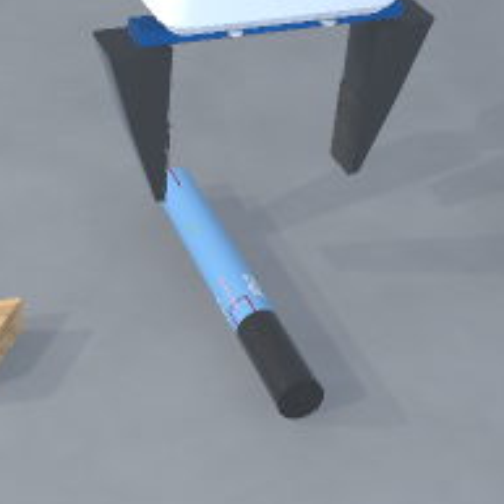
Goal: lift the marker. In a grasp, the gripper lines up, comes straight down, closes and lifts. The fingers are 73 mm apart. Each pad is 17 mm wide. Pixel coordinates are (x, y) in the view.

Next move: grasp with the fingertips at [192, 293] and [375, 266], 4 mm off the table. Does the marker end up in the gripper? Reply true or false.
true
